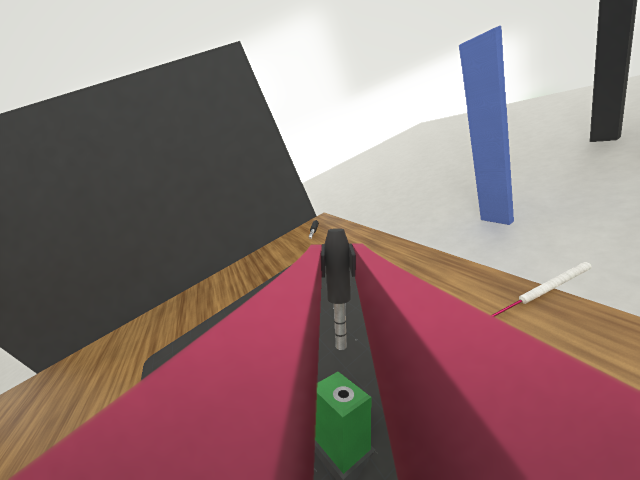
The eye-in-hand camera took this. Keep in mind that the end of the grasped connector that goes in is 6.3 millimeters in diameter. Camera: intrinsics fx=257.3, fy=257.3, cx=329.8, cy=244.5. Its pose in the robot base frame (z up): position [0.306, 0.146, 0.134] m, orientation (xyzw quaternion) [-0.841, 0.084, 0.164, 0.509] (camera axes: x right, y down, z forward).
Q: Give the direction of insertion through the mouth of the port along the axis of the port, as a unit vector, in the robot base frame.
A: [-0.32, -0.31, -0.90]
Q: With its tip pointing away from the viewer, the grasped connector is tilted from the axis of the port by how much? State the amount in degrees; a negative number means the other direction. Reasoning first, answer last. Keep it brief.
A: If it were straight, the grasped connector would be seen about 58° from end-on
It's seen about 54° from end-on
Its rear end leans 58 - 54 = 4° toward the viewer, so its tip points away from the viewer
Answer: 4
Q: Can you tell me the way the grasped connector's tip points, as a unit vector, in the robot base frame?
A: [-0.30, -0.24, -0.92]
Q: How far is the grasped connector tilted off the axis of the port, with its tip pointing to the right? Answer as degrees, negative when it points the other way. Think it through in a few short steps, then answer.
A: Tip at (341, 347)
50 mm back along its center line: (337, 263)
If it were straight, that would be at (340, 261)
The difference has a component of 2.8 px to the left
At about 1.91 px/mm, that's 2.8 / 1.91 = 1.5 mm
Its rear end leans asin(1.5 / 50) = 2° that way, so its tip points to the right
Answer: 2
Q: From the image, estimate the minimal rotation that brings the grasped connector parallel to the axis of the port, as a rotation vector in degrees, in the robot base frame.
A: [-4, 2, 1]
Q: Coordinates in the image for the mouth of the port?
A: (343, 394)
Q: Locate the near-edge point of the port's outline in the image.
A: (343, 398)
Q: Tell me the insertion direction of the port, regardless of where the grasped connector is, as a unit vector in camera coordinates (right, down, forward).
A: [0.02, 0.98, 0.17]
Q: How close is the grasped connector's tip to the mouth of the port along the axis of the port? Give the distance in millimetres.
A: 29.9 mm
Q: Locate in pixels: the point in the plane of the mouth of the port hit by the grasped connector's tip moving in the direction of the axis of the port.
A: (341, 394)
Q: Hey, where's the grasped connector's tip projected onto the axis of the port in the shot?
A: (343, 347)
